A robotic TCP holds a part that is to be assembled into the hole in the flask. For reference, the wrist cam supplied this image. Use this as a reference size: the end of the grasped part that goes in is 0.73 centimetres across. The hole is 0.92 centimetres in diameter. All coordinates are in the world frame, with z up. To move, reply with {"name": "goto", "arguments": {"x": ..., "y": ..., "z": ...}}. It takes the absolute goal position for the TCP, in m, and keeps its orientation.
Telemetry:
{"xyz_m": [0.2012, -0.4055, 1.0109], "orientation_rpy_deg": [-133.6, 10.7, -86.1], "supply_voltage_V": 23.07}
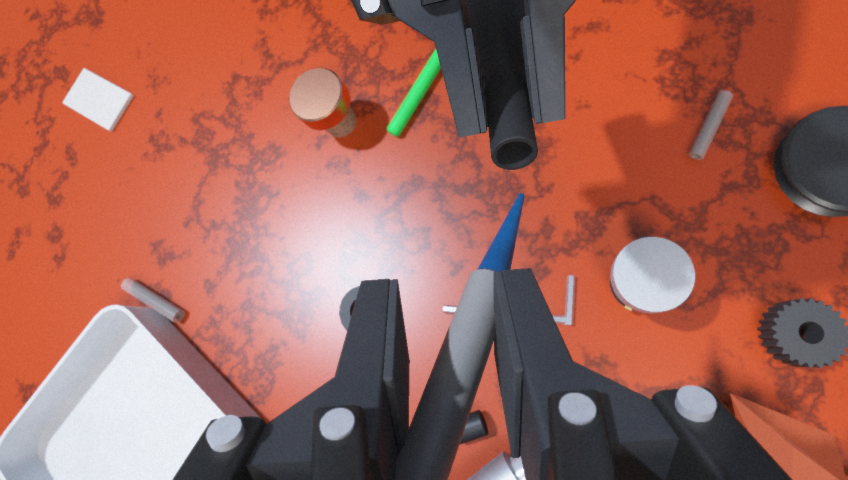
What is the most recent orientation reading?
[-133.6, 10.7, -86.1]

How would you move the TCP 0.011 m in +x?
{"name": "goto", "arguments": {"x": 0.2122, "y": -0.4055, "z": 1.0109}}
